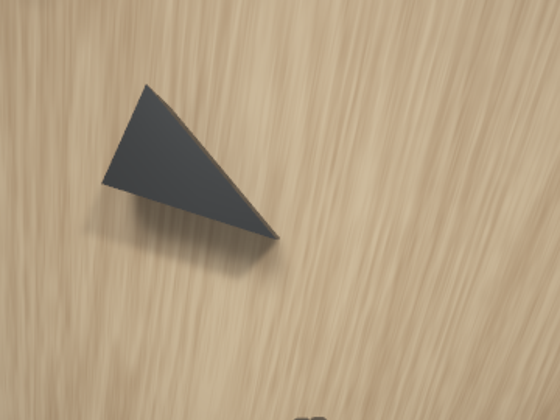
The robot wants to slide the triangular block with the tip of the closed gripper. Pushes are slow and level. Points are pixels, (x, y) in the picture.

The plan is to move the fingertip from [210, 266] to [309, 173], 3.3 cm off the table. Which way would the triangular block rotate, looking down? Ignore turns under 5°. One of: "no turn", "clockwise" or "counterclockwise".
counterclockwise
